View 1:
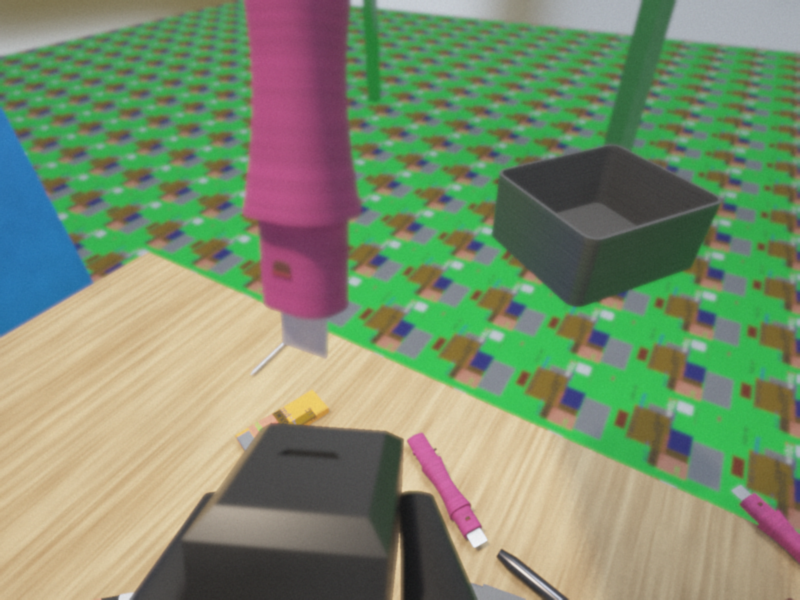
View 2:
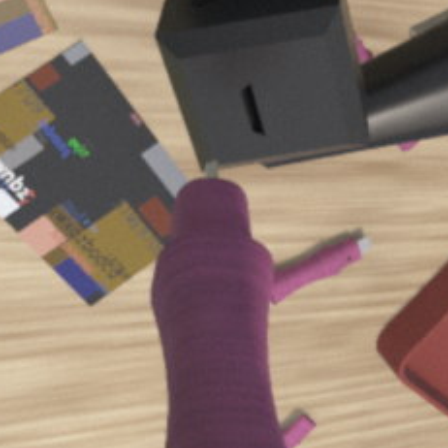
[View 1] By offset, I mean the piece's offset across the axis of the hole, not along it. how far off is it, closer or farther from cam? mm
farther, 5.2 mm
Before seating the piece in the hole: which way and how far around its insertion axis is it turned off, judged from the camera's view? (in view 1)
clockwise 26°
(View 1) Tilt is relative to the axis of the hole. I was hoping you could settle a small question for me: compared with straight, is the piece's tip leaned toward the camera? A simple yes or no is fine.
No
